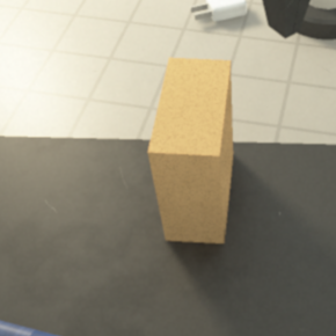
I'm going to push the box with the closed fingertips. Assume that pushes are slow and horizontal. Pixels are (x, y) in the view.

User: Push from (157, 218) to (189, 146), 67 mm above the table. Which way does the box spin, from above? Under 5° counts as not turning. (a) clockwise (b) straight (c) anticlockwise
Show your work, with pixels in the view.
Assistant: In the view, it goes mostly up.
The center of mass is at (197, 153). Projected to the push's height, it's at (195, 133).
The push's line passes through the center of mass.
Pushing up, through the center of mass, slides it with almost no turn.
Answer: b
